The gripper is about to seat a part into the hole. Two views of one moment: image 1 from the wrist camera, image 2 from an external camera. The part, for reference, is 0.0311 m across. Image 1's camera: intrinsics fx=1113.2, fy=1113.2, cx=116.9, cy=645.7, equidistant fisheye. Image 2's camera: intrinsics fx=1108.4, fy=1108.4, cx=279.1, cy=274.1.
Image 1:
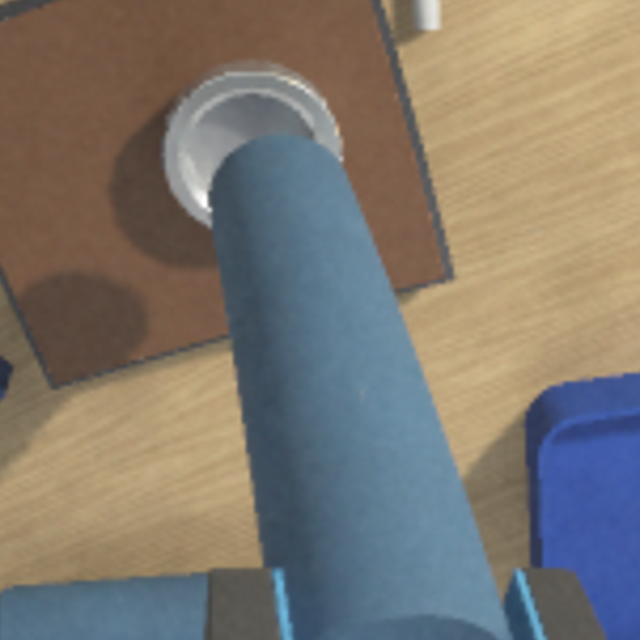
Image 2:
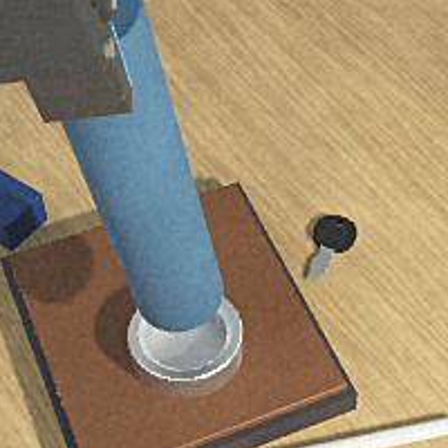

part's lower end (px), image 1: [279, 198]
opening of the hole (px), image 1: [252, 157]
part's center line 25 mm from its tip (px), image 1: [295, 254]
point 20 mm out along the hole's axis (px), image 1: [256, 183]
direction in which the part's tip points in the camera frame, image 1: [-0.01, -0.76, 0.65]
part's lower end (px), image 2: [180, 294]
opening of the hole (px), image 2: [185, 331]
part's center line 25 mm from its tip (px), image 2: [166, 255]
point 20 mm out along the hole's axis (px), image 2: [181, 299]
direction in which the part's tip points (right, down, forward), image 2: [0.11, 0.54, 0.83]
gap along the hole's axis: 29.4 mm
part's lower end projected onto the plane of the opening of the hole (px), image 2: [185, 341]
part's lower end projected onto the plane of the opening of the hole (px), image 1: [272, 157]
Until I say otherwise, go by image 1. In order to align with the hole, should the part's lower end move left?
yes
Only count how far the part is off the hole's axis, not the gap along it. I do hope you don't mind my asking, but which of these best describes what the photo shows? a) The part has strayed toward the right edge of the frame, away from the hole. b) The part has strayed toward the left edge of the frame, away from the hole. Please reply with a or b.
a
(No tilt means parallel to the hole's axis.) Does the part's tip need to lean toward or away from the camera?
It needs to lean away from the camera.
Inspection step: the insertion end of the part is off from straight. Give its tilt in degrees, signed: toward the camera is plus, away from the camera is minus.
7°
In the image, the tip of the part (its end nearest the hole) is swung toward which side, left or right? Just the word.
left
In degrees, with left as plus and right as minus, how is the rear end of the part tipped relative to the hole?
-3°
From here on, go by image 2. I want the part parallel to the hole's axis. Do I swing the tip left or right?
left
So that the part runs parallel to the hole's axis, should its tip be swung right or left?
left
